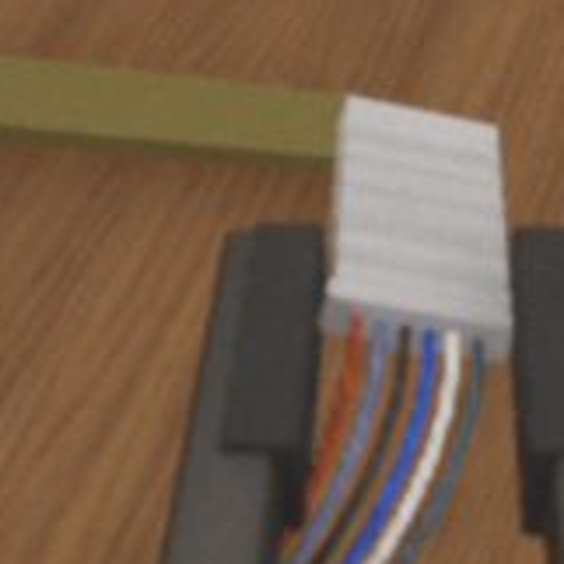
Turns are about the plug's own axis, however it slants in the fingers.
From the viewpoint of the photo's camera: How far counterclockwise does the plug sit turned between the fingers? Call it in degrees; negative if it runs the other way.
-15
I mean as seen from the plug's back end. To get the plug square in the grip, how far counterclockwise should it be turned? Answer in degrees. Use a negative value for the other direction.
15
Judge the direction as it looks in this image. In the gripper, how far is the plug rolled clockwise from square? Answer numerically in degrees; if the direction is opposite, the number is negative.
15
